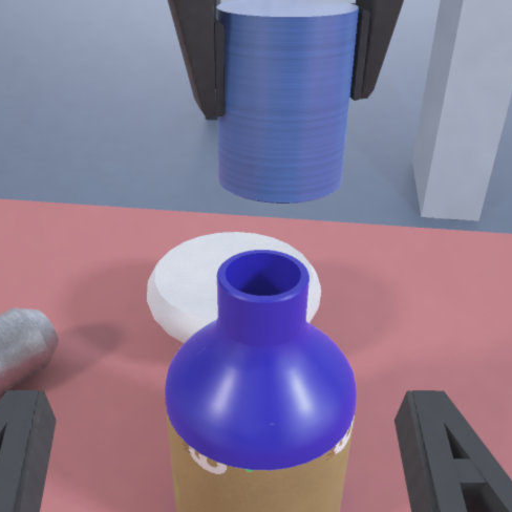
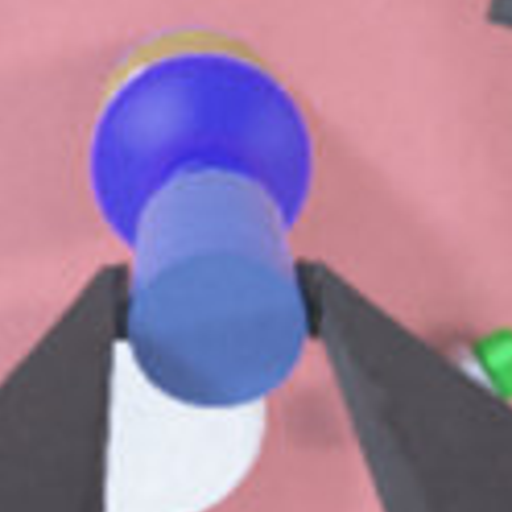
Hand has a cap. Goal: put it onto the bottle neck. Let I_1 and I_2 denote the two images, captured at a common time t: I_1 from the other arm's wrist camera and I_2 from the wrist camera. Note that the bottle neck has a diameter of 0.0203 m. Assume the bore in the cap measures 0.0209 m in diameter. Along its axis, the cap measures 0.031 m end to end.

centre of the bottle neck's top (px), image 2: (211, 214)
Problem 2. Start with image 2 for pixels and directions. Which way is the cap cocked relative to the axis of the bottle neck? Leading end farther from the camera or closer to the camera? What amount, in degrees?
closer, 5 degrees
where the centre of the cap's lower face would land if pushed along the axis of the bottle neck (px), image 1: (275, 281)
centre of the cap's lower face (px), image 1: (279, 179)
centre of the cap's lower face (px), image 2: (211, 239)
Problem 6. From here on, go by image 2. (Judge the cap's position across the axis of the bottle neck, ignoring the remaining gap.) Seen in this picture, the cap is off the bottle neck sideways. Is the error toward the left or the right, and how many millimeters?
Toward the left, 0.9 mm
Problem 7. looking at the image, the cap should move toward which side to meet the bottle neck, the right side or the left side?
the right side
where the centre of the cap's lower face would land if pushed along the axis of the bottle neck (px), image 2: (203, 196)
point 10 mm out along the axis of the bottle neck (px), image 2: (215, 232)
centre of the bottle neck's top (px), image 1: (263, 273)
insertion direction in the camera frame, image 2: [-0.05, -0.31, 0.95]
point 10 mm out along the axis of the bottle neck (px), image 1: (264, 234)
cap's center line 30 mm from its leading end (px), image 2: (216, 331)
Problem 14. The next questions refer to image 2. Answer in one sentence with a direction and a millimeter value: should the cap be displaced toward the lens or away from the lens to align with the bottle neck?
It should be displaced 3.8 mm away from the lens.
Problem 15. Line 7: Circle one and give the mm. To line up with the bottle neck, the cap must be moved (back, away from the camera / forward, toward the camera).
Back, away from the camera, 3.8 mm
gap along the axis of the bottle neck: 23.9 mm
